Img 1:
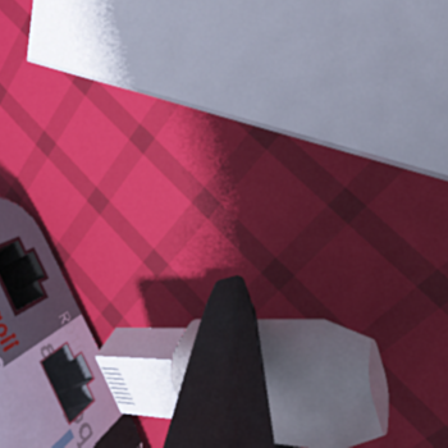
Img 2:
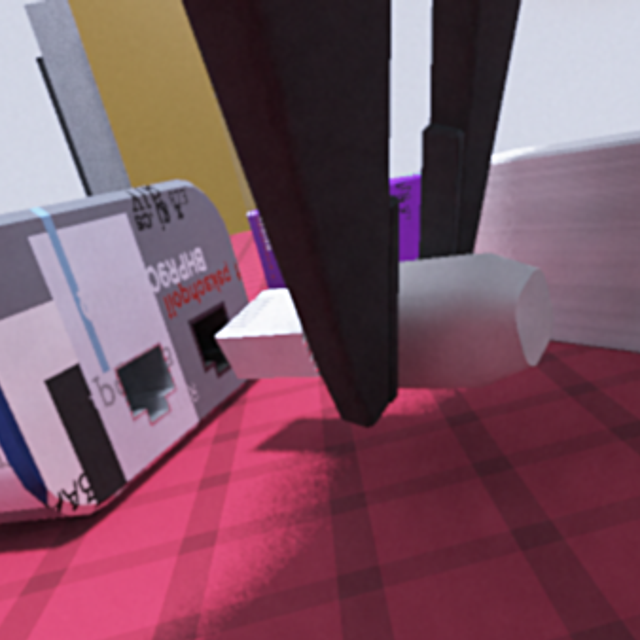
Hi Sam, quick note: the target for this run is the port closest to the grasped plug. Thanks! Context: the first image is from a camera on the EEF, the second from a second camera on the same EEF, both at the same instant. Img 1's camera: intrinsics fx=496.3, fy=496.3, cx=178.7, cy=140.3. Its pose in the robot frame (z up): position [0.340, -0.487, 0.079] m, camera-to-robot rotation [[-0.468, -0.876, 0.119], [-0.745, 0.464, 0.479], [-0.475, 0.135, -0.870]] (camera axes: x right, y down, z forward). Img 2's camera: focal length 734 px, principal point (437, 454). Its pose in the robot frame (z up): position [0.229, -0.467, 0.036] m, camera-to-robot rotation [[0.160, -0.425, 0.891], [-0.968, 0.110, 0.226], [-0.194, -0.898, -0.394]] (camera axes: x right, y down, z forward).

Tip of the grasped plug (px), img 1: (117, 369)
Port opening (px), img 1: (67, 381)
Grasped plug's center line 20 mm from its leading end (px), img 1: (225, 376)
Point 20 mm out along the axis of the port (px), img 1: (142, 355)
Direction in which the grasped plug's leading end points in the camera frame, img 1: [-0.86, 0.17, 0.49]
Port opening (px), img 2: (147, 379)
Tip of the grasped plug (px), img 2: (250, 334)
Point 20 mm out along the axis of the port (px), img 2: (274, 360)
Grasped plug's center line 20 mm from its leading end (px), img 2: (371, 327)
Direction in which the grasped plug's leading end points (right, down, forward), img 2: [-0.87, -0.03, 0.49]
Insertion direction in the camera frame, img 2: [-0.97, 0.11, 0.23]
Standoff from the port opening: 17 mm
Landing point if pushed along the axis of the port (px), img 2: (138, 352)
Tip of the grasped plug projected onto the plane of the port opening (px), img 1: (52, 392)

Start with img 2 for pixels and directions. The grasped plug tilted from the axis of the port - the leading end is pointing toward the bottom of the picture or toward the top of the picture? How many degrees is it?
5° up

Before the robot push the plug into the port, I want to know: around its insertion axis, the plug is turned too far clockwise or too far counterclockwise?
Too far counterclockwise

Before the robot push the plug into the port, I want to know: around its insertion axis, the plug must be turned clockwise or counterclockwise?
Clockwise

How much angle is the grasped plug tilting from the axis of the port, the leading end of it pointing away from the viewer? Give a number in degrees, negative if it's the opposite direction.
17

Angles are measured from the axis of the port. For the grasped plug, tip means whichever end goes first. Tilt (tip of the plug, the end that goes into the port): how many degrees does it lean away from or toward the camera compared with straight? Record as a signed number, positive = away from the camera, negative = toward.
17°
